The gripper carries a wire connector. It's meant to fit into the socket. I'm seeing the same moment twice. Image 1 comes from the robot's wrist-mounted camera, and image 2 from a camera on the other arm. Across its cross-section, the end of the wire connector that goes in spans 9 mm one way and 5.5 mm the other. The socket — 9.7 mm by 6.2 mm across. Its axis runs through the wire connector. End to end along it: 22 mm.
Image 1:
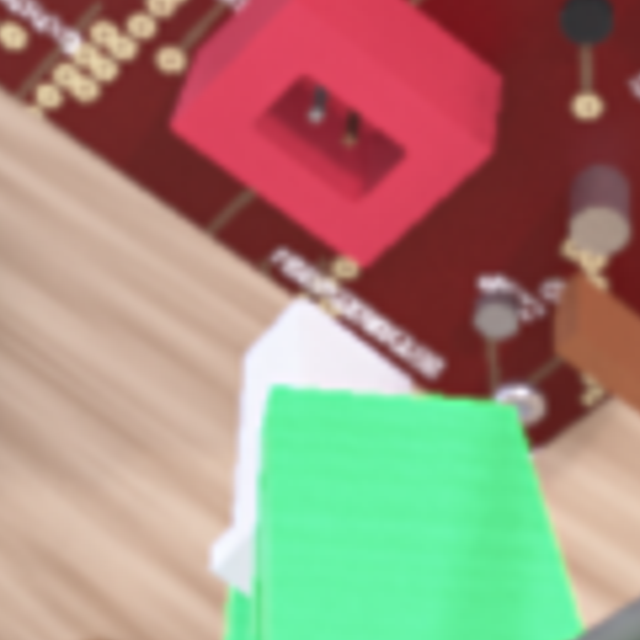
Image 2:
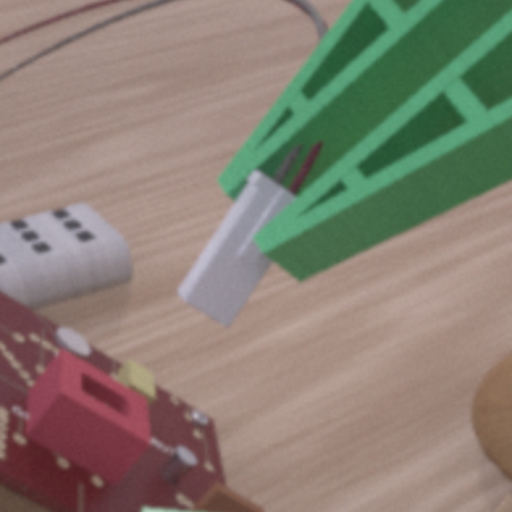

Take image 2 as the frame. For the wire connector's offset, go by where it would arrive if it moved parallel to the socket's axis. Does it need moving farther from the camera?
No.
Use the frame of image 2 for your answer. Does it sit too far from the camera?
Yes.
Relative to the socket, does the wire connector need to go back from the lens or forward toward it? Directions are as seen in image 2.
Forward toward the lens, 1.3 mm.
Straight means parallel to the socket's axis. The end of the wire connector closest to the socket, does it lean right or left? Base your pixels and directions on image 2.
It leans right.
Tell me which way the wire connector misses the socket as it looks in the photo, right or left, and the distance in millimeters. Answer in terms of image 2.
Right, 3.3 millimeters
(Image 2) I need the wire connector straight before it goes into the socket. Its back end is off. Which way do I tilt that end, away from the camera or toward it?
Toward the camera.
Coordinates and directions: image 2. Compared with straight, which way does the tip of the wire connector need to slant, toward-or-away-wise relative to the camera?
Away from the camera
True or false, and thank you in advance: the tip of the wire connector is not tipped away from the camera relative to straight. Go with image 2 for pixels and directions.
True
